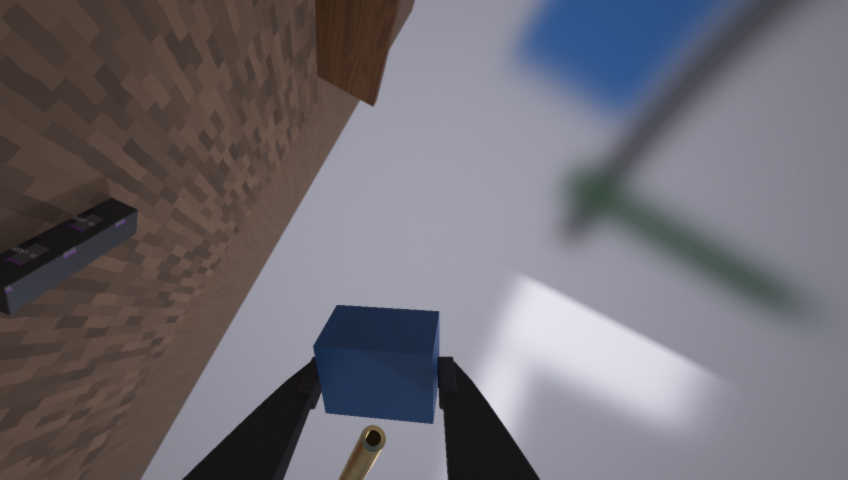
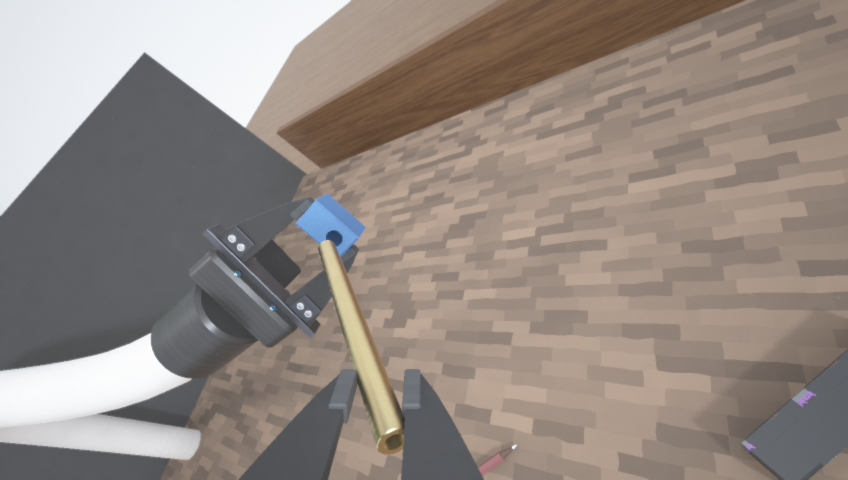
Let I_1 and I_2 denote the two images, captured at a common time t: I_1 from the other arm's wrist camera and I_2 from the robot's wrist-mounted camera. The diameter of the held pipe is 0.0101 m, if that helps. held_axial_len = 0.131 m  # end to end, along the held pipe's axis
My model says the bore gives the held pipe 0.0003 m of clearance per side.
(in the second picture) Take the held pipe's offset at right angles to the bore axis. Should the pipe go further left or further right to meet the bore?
left

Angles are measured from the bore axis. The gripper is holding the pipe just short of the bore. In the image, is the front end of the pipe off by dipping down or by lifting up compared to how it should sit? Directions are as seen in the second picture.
up

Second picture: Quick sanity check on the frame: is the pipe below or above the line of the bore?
Above

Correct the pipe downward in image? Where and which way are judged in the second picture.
Yes

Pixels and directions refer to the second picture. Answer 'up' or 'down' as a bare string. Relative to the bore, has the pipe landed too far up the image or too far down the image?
up

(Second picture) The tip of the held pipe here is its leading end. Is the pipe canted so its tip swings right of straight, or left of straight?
Left

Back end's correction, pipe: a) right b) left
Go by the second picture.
b

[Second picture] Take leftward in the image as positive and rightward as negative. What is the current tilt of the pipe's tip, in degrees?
21°
